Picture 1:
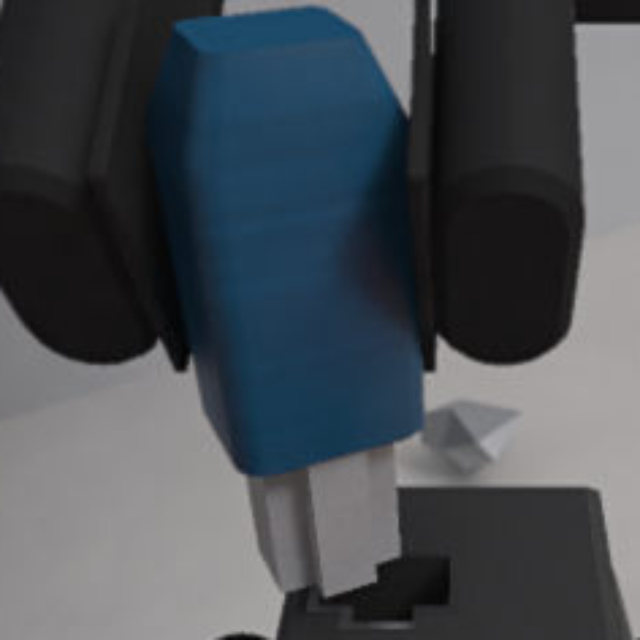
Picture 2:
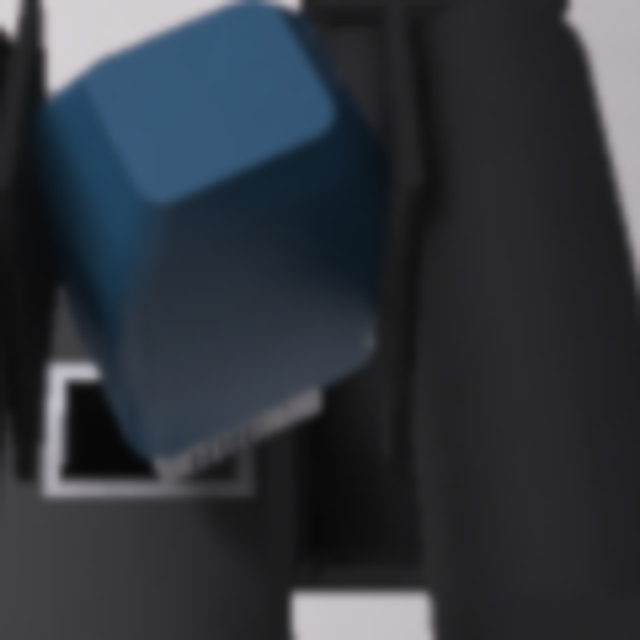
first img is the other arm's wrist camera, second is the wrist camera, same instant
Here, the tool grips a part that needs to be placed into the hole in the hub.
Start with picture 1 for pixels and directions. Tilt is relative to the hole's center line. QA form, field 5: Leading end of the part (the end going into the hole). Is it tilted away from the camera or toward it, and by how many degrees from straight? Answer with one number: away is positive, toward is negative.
2°

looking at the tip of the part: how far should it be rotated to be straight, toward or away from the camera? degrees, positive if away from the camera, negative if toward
-2°

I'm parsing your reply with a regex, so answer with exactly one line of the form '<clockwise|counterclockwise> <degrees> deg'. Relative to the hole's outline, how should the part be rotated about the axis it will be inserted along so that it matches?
clockwise 27 deg

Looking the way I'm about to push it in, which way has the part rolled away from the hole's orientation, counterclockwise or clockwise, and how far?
Counterclockwise, 27°.
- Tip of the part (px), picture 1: (329, 555)
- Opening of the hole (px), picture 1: (386, 581)
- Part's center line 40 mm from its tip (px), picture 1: (276, 110)
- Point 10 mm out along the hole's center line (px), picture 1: (380, 496)
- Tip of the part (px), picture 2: (221, 405)
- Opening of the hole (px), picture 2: (150, 429)
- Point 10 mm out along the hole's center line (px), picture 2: (143, 384)
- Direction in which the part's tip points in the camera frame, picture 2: [0.00, 0.55, 0.83]
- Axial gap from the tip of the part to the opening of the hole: 3.7 mm
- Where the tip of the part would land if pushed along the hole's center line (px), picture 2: (222, 421)
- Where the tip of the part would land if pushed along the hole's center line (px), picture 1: (333, 585)

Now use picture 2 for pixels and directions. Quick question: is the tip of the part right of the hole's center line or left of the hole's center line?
Right

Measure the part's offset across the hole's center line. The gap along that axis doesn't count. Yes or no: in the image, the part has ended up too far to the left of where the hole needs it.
No
